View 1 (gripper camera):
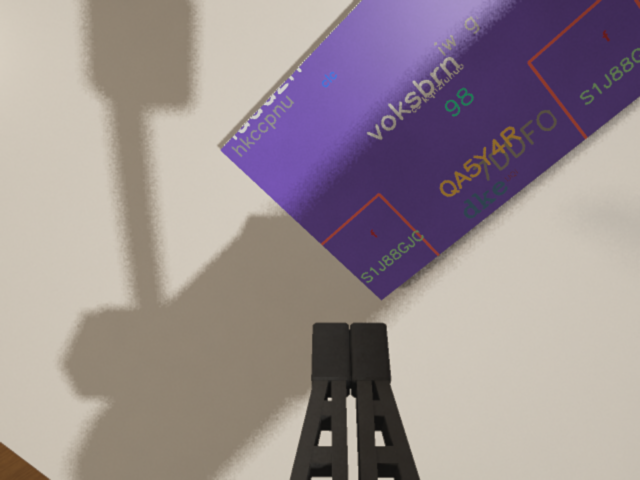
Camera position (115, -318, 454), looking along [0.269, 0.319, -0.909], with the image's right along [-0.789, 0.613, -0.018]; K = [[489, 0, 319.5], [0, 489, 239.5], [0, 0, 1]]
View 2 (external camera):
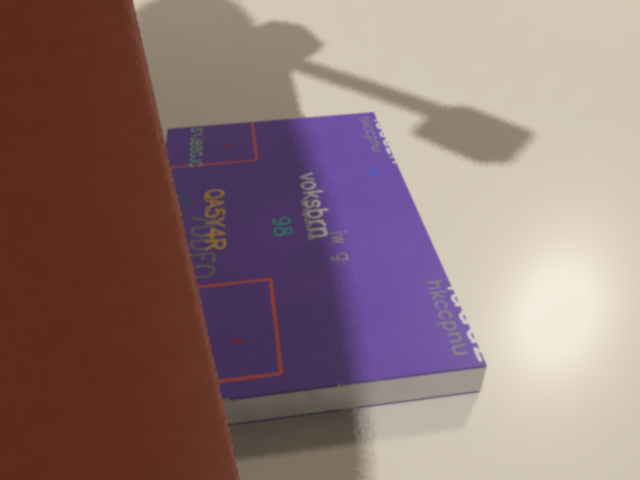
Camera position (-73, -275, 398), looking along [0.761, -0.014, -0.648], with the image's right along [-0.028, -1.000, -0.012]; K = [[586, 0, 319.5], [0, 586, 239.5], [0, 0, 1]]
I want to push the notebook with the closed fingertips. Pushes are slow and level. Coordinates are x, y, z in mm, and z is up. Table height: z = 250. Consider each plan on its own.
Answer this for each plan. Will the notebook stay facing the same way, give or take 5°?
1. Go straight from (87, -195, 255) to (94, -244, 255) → Yes
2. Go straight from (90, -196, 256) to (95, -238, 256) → Yes
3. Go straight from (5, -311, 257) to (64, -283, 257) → Yes
